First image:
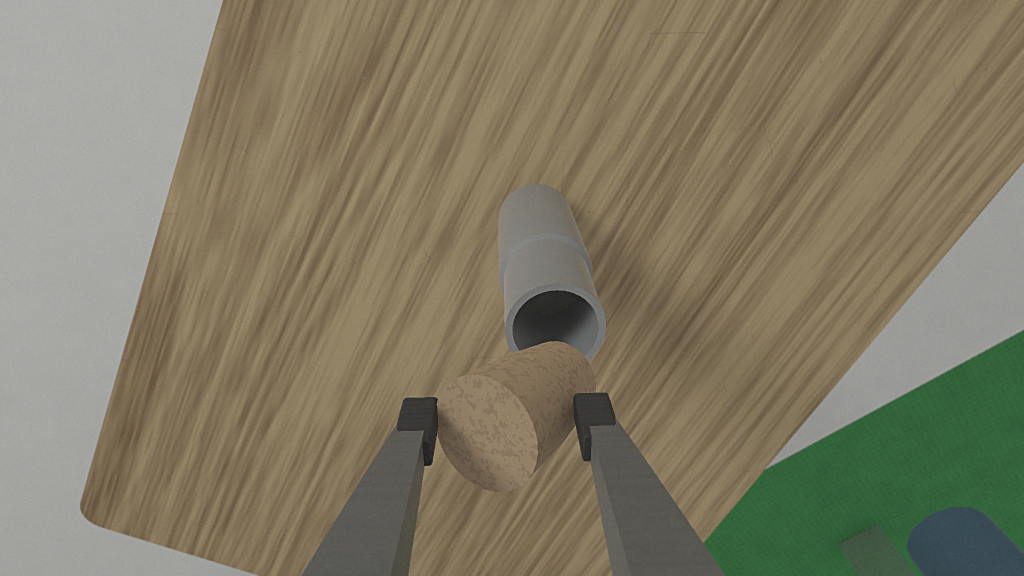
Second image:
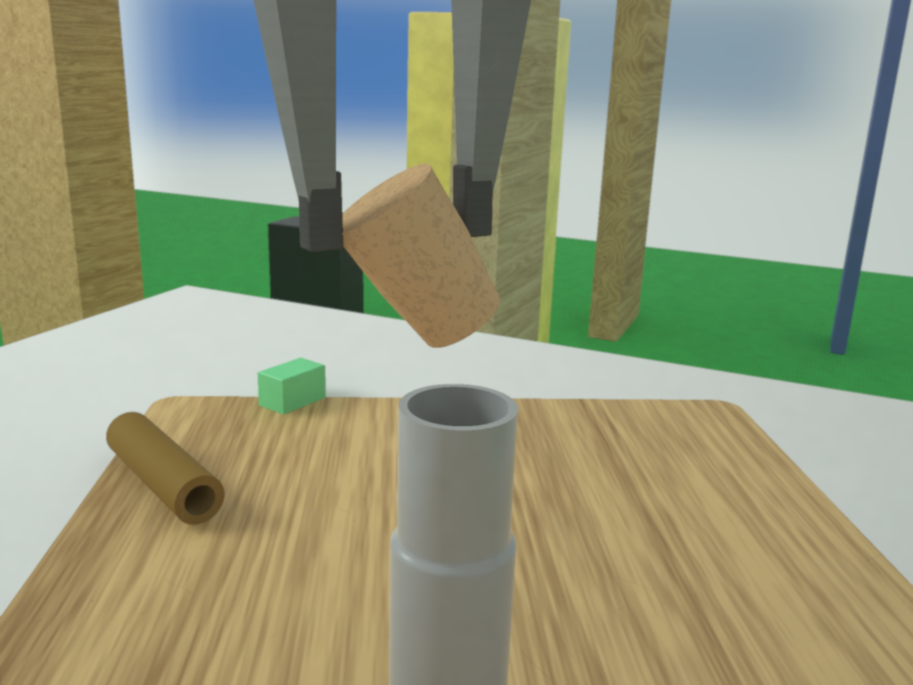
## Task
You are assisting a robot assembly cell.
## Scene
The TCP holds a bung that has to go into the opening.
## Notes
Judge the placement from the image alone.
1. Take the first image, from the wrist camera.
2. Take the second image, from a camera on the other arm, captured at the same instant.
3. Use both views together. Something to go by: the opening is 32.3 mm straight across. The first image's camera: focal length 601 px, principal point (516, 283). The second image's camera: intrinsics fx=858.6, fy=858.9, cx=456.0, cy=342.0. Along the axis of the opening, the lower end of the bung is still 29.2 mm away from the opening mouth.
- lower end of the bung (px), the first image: (559, 379)
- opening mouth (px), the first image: (555, 329)
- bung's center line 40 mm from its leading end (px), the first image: (492, 427)
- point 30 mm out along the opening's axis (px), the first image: (563, 373)
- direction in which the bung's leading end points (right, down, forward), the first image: [0.52, -0.20, 0.83]
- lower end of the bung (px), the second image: (462, 319)
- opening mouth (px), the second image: (458, 405)
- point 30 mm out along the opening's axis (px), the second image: (461, 314)
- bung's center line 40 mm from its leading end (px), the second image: (389, 210)
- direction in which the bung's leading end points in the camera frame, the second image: [0.52, 0.76, 0.40]
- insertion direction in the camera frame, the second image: [-0.03, 0.95, 0.32]
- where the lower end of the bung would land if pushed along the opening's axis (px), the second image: (459, 409)
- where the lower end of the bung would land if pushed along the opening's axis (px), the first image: (552, 336)

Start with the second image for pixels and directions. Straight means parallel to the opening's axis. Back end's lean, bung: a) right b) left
b

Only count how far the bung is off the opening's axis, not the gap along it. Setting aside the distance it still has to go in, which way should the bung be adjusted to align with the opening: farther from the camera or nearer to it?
Farther

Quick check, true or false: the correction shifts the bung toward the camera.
False

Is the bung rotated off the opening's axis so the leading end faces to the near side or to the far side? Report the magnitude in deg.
far side, 10°

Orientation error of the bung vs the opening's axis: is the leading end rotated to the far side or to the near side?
far side

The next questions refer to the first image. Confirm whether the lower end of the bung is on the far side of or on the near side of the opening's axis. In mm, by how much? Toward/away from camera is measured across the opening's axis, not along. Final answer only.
far side, 2.5 mm
